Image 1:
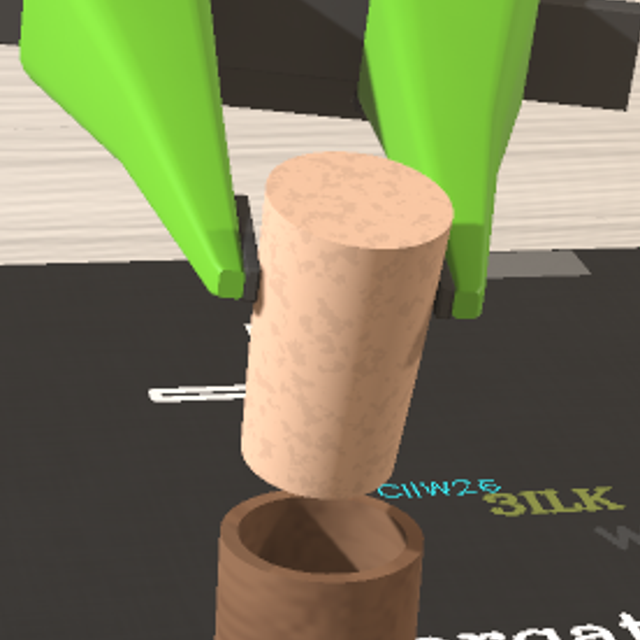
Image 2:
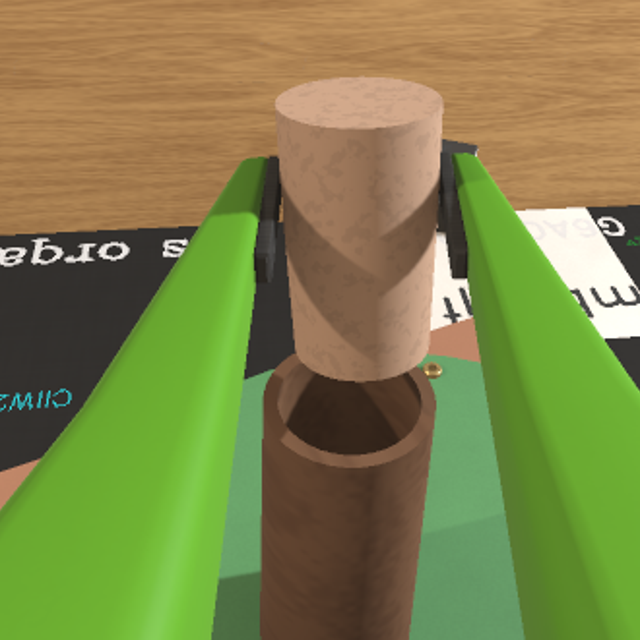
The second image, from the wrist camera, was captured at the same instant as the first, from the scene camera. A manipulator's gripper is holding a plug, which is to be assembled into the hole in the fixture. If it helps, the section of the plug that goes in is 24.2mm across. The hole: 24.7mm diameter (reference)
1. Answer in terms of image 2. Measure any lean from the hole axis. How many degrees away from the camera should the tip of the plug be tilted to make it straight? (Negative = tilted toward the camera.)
9°

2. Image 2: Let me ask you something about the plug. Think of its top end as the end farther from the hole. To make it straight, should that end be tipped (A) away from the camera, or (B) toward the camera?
B

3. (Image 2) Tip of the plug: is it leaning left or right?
Right.

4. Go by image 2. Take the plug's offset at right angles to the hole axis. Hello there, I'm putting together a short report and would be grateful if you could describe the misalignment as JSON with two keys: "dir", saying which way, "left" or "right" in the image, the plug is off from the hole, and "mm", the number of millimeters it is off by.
{"dir": "right", "mm": 1.4}
